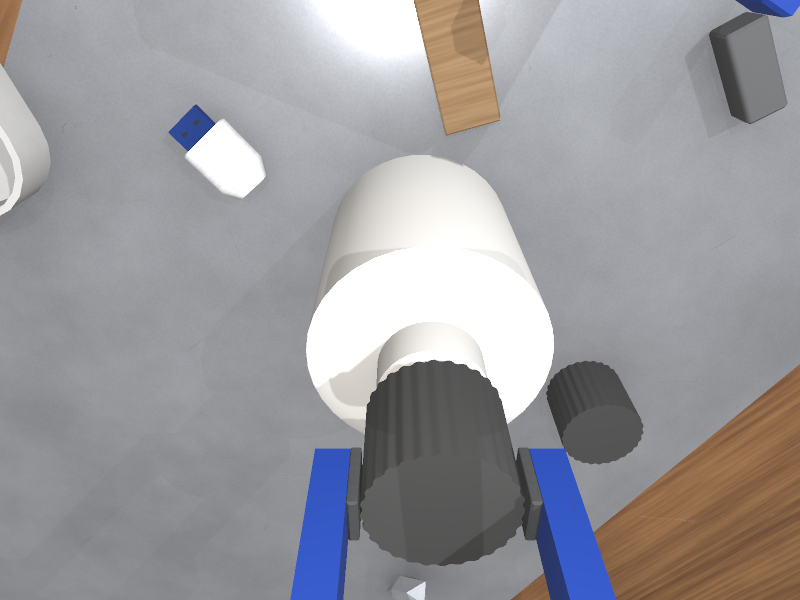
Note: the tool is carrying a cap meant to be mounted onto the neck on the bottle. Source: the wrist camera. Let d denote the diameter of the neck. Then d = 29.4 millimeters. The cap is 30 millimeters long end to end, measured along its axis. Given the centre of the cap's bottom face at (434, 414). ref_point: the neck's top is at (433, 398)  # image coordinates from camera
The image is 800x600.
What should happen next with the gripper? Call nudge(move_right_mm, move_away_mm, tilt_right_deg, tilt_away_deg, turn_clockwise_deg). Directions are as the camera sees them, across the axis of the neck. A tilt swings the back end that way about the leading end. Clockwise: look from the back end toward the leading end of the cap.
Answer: nudge(0.0, -0.1, 0, 0, 0)
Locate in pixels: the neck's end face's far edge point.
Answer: (436, 438)
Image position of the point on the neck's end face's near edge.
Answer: (429, 353)
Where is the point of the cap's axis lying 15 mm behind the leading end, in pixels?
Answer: (437, 459)
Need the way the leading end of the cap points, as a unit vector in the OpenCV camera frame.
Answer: [0.00, -0.51, 0.86]
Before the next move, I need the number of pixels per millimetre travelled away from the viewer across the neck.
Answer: 3.0
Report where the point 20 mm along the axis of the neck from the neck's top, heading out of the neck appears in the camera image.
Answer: (437, 455)
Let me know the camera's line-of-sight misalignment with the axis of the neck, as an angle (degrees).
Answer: 40
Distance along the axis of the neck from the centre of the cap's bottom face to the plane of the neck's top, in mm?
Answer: 6 mm
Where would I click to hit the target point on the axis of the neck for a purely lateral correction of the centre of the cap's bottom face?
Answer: (434, 414)
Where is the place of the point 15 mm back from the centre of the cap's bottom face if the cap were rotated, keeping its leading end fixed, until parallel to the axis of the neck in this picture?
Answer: (438, 459)
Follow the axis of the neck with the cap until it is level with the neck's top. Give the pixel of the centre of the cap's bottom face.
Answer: (432, 398)
